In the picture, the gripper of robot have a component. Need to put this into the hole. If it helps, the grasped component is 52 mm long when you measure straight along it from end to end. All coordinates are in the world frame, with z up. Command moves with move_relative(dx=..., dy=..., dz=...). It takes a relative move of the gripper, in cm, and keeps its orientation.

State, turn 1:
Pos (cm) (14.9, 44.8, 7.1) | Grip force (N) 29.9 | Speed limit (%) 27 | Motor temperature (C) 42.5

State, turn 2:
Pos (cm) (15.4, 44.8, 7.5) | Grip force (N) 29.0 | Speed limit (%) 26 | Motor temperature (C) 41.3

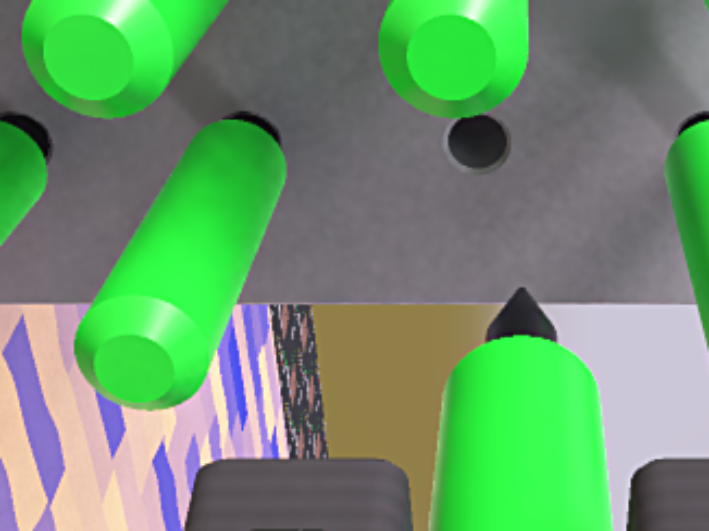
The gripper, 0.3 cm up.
move_relative(dx=0.0, dy=0.0, dz=0.3)

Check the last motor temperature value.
41.3 C
